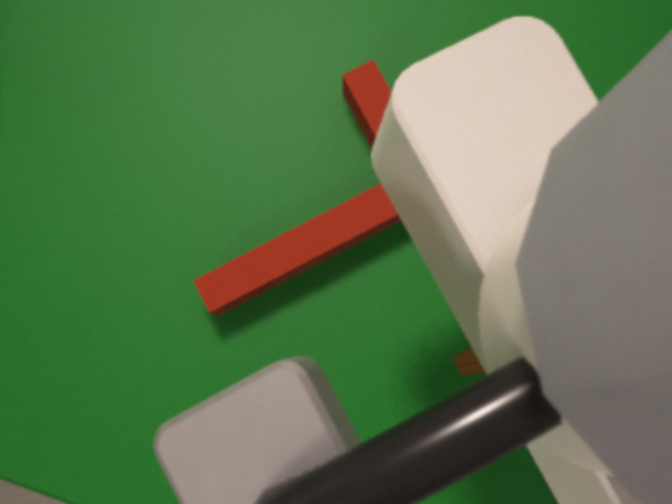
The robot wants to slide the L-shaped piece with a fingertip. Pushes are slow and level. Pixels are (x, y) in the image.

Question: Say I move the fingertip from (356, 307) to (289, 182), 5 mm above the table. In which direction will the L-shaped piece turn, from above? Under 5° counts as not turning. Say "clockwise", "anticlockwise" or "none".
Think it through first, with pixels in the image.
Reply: In the image, it goes mostly up.
The center of mass is at (340, 203).
The push's line passes left of the center of mass.
Pushing up, left of the center of mass, turns it clockwise.
Answer: clockwise
